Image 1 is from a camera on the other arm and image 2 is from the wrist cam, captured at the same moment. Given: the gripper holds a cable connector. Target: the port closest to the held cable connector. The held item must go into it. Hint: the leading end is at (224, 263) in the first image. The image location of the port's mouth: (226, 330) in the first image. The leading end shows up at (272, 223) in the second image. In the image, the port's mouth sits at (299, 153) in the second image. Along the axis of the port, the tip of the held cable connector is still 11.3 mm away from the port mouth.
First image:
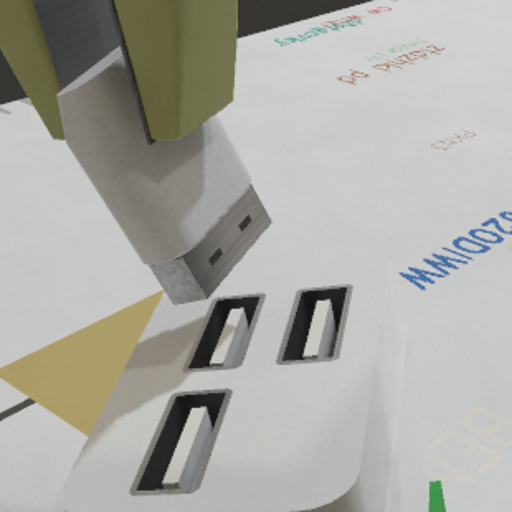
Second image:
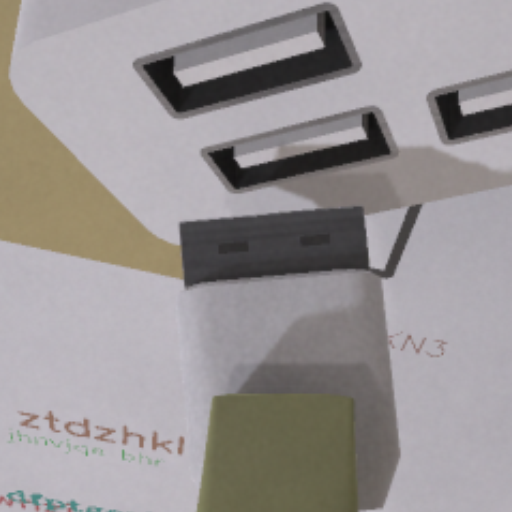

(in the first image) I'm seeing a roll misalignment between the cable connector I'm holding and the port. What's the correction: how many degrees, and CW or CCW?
21° CCW
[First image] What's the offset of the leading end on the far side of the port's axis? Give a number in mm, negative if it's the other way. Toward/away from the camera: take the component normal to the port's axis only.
1.9
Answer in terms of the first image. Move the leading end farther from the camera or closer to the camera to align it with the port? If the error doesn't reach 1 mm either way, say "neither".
Closer
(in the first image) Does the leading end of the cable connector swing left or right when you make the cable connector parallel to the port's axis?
Left
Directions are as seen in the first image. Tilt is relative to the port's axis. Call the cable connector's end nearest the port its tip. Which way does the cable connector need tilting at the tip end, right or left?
Left
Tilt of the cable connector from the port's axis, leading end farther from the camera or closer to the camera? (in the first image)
Closer
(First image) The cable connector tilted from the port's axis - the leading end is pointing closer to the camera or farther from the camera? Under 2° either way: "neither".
Closer
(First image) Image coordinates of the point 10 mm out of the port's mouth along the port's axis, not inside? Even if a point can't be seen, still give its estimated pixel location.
(212, 278)
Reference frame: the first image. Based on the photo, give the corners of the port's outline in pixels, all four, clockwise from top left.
(217, 300), (260, 295), (236, 365), (187, 369)
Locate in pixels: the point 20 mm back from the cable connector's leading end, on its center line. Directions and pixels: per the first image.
(162, 157)
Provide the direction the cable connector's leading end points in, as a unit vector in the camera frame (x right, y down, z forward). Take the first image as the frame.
[0.47, 0.76, 0.46]
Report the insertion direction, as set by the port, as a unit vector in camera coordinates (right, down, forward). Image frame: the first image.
[0.20, 0.81, 0.54]
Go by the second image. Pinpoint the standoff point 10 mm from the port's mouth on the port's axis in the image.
(298, 218)
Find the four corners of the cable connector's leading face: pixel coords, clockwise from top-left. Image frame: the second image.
(178, 220), (363, 204), (359, 226), (187, 241)
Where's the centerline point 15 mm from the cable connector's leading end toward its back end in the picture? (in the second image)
(284, 343)
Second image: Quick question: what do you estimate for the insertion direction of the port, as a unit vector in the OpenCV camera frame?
[0.00, -0.94, 0.34]
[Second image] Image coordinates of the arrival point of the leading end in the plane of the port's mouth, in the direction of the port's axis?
(275, 148)
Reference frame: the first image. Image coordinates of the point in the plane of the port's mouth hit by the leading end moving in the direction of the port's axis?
(239, 322)
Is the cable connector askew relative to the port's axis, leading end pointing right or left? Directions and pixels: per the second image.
Left
